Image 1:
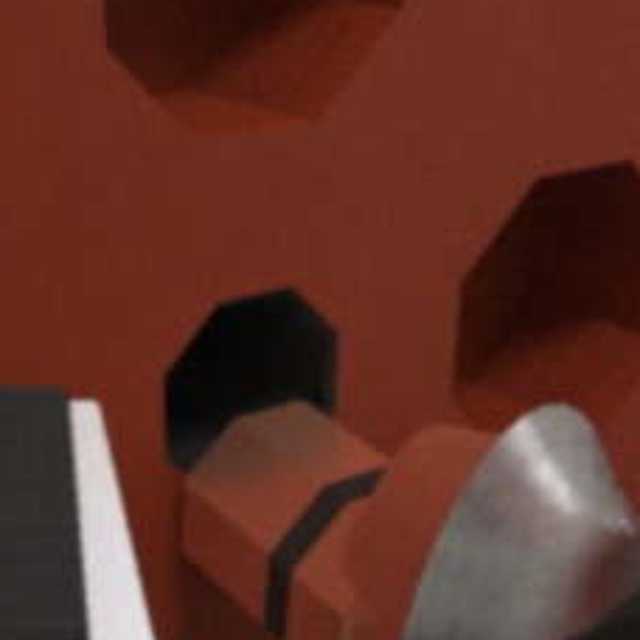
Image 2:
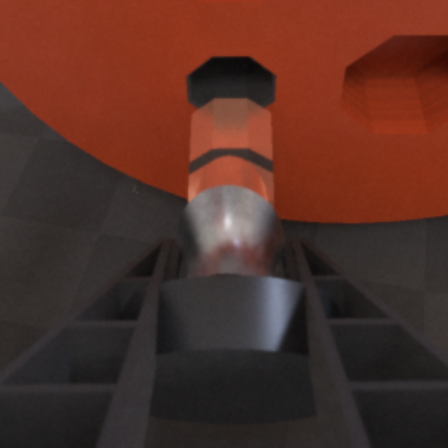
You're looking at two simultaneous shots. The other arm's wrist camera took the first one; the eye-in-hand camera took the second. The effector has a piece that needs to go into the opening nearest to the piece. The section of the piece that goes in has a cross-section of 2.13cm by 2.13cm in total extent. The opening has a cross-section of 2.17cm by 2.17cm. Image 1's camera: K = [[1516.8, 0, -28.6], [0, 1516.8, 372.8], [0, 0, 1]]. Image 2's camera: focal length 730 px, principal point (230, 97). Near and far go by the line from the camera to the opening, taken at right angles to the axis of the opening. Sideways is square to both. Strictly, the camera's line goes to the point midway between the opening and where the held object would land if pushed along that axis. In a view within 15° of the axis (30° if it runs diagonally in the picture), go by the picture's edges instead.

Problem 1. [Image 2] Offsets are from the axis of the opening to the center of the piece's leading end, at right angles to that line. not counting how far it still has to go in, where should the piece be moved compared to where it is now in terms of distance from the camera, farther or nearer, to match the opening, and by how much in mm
nearer, 11.0 mm
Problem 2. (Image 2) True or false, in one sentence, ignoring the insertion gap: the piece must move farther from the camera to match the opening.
False, it must not move farther from the camera.
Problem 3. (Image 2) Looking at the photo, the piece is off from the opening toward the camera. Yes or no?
No
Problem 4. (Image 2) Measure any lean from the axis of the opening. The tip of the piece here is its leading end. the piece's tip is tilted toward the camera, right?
yes
